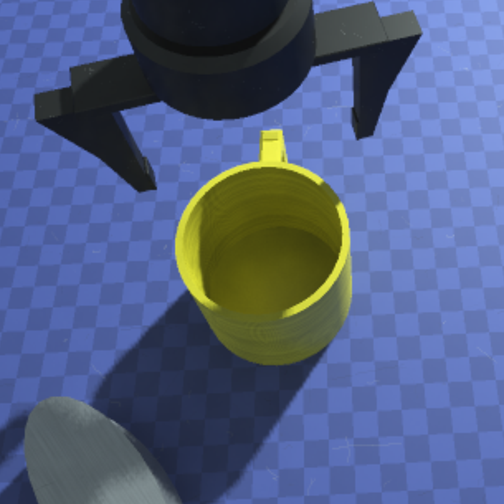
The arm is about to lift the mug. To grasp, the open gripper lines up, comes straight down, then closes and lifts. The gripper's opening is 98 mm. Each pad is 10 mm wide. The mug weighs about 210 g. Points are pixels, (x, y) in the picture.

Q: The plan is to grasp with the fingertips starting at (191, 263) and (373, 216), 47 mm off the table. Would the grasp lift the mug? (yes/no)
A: no
